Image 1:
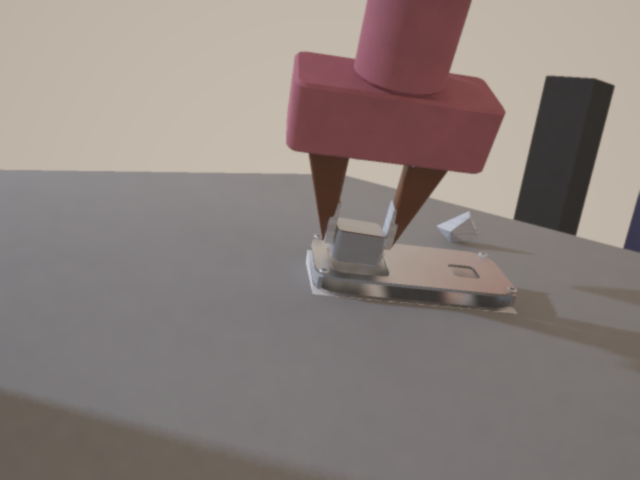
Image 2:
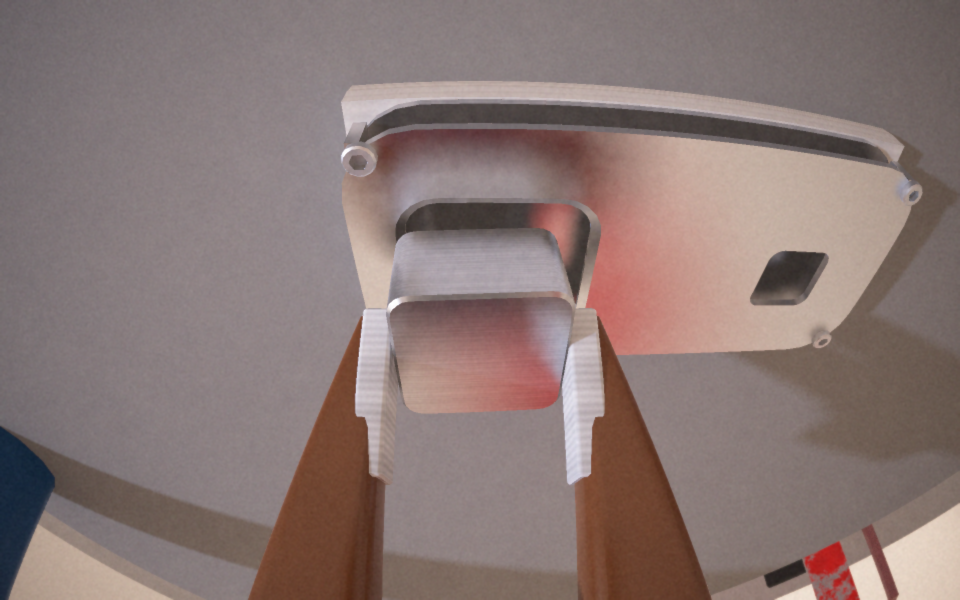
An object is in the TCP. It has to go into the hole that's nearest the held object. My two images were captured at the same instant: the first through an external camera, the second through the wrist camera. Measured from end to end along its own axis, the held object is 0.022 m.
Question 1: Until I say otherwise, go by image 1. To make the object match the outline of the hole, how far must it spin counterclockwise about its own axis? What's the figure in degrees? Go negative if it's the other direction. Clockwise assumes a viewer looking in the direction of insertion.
0

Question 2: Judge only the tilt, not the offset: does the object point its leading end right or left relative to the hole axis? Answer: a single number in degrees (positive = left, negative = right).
1

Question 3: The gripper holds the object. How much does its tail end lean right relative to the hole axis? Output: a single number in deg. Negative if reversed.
1

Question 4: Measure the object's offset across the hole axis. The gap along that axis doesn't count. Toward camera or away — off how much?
1.9 mm toward the camera.

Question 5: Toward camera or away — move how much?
1.9 mm away from the camera.

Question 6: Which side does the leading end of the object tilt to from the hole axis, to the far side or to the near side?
near side
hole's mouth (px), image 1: (358, 260)
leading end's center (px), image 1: (353, 255)
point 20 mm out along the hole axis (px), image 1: (363, 234)
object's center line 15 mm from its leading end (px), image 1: (357, 235)
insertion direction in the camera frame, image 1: [-0.15, 0.91, 0.39]
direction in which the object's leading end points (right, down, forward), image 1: [-0.18, 0.94, 0.29]
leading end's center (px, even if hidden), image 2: (477, 291)
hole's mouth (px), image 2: (497, 276)
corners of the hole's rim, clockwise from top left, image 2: (401, 206), (597, 207), (572, 332), (418, 332)
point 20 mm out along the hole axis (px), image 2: (499, 345)
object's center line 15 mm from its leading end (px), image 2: (480, 338)
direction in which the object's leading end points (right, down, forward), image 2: [-0.05, -0.66, 0.75]
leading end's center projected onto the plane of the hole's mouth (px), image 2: (477, 279)
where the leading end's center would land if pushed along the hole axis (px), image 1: (352, 260)
